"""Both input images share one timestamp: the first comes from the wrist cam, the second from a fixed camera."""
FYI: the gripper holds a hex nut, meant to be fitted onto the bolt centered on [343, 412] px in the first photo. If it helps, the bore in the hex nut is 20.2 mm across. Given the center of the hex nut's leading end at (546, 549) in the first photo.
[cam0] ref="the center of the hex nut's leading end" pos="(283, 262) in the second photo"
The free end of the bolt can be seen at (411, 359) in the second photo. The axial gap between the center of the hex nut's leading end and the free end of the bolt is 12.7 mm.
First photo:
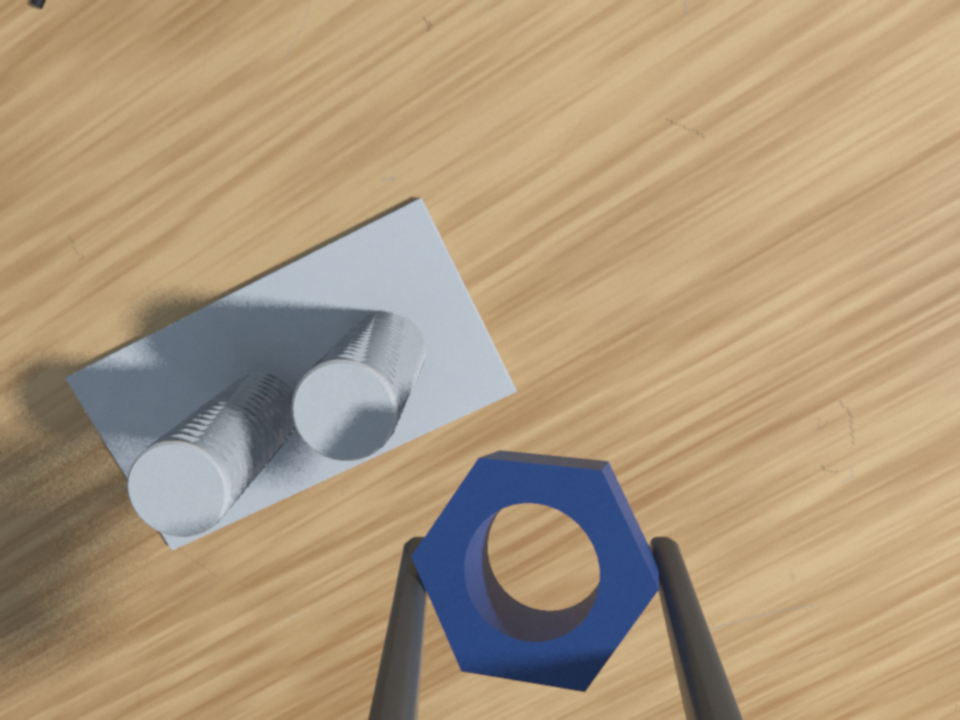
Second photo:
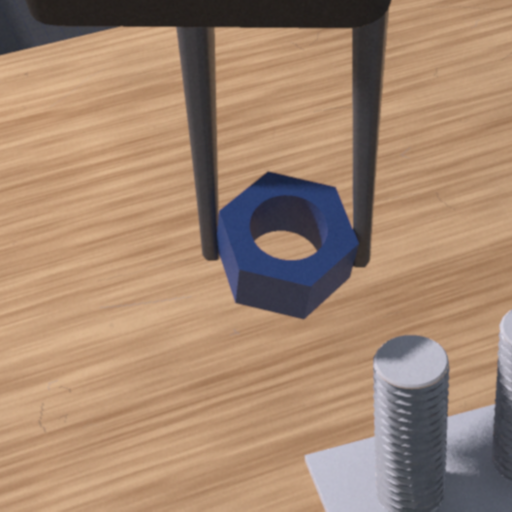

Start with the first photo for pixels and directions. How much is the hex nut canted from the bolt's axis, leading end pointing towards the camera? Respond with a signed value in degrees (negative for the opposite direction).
-13.1
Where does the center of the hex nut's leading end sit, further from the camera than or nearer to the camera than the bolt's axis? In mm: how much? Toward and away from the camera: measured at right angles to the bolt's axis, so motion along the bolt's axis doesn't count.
Further, 12.1 mm
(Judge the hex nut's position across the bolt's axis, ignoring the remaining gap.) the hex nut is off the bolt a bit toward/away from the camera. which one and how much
away, 12.1 mm
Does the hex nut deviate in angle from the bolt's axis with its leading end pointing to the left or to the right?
Right
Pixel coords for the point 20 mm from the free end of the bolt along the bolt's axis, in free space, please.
(316, 449)
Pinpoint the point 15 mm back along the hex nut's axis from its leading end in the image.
(532, 569)
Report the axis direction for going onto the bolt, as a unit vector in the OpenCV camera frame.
[0.03, -0.23, 0.97]
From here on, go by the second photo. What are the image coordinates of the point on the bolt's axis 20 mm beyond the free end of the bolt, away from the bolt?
(411, 301)
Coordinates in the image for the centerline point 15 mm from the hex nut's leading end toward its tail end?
(288, 231)
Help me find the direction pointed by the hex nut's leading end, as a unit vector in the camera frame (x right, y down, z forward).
[-0.10, 0.56, 0.82]
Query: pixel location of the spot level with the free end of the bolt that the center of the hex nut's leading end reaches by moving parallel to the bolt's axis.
(285, 297)
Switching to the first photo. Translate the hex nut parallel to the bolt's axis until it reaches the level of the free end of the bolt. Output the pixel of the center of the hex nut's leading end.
(542, 517)
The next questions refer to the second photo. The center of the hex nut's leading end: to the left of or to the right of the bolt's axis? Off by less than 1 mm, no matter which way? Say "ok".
Left
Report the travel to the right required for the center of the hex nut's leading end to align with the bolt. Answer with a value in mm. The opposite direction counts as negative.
32.8
